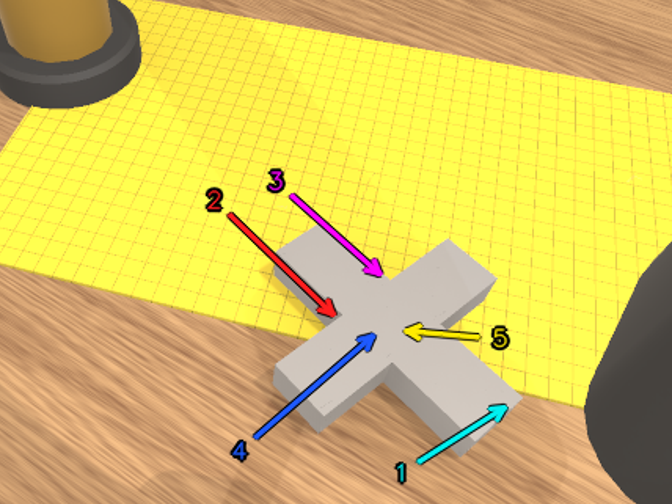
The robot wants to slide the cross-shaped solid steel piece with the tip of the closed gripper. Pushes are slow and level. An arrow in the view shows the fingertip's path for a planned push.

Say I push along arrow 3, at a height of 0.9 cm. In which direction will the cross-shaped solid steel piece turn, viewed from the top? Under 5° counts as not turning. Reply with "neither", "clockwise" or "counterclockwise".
neither
